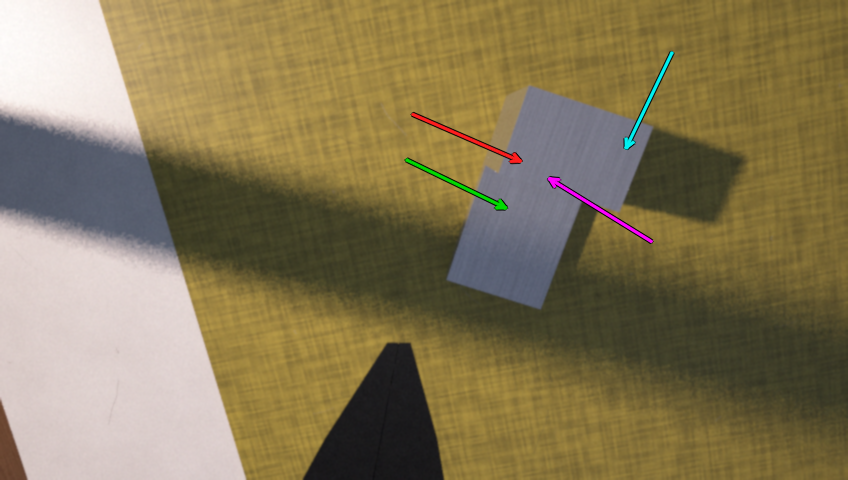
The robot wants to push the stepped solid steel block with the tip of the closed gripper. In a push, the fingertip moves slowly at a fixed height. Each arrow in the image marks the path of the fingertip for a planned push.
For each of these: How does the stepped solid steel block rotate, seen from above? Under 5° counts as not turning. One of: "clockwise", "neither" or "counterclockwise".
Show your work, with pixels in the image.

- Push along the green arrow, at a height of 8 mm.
Center of mass: (544, 172)
Path: (406, 159) to (505, 207)
Looking along the push, its line passes 27 mm right of the center of mass.
Pushing on the right turns it counterclockwise.
Answer: counterclockwise
